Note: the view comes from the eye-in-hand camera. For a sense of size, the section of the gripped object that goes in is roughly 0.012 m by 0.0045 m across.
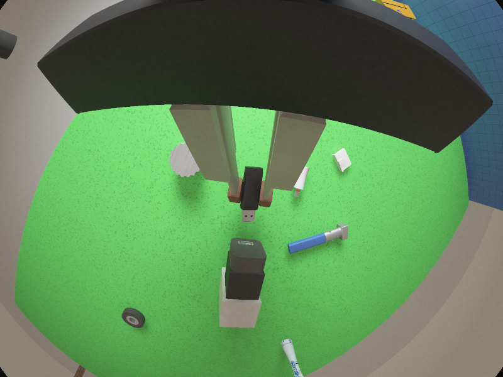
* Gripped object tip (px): (247, 220)
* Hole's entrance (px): (245, 243)
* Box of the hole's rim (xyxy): [239, 241, 252, 244]
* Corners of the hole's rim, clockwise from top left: (239, 241), (251, 242), (252, 244), (239, 243)
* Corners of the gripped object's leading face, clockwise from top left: (240, 219), (252, 219), (254, 221), (241, 221)
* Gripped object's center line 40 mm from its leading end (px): (252, 177)
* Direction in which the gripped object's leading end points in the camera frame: [-0.13, 0.96, 0.26]
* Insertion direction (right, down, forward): [-0.17, 0.97, 0.16]
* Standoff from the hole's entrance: 22.2 mm
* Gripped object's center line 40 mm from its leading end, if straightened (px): (254, 177)
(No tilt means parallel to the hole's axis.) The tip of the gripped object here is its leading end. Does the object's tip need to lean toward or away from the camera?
It needs to lean toward the camera.
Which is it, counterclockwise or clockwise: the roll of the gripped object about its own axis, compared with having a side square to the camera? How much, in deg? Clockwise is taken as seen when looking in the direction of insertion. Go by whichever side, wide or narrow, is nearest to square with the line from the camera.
Can't tell exactly from this view: somewhere between 8.0° counterclockwise and 44.0° counterclockwise. I'd look again from closer, or from another side.
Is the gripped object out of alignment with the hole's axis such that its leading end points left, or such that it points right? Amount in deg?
Right, 2.1°
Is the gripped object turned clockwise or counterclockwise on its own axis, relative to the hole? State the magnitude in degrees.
Can't tell exactly from this view: somewhere between 7.0° clockwise and 29.0° counterclockwise. A closer look or another angle would help.
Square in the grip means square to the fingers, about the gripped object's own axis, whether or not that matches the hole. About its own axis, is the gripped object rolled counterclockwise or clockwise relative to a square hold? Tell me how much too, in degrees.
Hard to tell from this view: somewhere between 12.0° counterclockwise and 47.0° counterclockwise. I'd look again from closer, or from another side.
